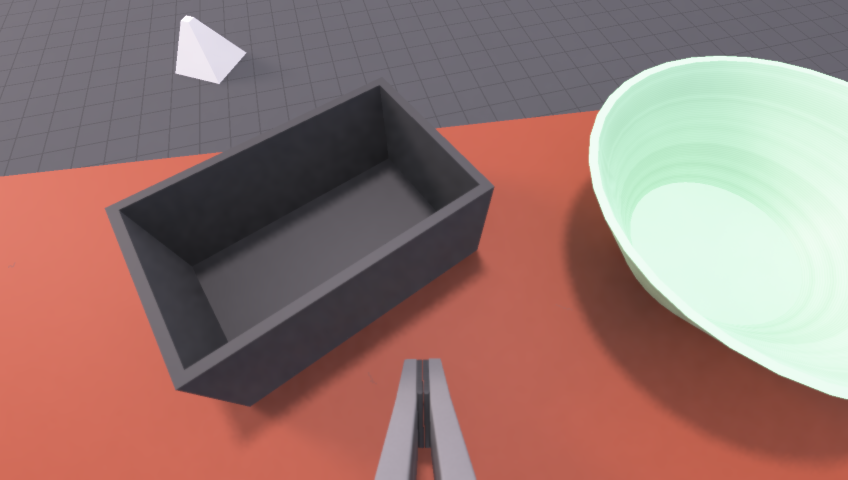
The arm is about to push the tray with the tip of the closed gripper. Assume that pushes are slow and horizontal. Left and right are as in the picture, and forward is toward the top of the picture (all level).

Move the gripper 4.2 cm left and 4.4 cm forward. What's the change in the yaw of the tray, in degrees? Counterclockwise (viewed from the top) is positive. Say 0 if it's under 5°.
-12

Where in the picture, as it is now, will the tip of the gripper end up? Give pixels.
[328, 280]

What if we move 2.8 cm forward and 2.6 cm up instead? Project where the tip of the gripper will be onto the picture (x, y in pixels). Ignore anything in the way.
[422, 292]
